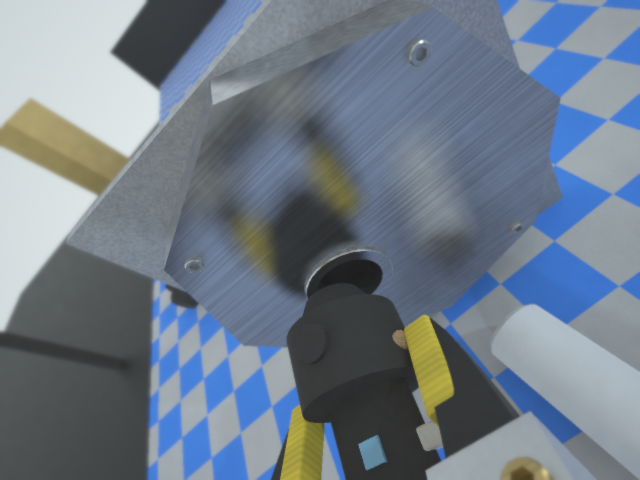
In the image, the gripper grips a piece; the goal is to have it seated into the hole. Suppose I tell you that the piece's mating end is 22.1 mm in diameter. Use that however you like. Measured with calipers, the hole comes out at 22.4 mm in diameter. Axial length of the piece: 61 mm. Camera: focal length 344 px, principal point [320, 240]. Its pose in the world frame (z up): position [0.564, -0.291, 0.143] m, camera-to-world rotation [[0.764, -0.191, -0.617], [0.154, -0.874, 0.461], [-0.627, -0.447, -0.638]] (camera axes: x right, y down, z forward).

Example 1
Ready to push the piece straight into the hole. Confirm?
No. Swing the piece's rear end 5 deg to the near side, pivoting on its tip. Move the piece 7.2 mm right and 1.7 mm to the near side. Then slide it straight in.
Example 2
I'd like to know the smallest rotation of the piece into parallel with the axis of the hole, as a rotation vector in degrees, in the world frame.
[-3, -2, 4]
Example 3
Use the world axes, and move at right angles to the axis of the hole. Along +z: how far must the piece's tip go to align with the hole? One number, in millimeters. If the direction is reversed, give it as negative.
-1.5
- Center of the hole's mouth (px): [350, 284]
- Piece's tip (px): [332, 300]
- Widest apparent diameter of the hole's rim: 69 px
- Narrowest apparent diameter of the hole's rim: 42 px
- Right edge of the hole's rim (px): [382, 271]
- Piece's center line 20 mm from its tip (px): [352, 358]
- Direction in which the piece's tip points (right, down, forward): [-0.26, -0.72, 0.65]
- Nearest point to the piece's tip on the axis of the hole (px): [352, 289]
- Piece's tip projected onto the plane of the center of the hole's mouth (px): [330, 295]
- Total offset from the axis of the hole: 7.4 mm
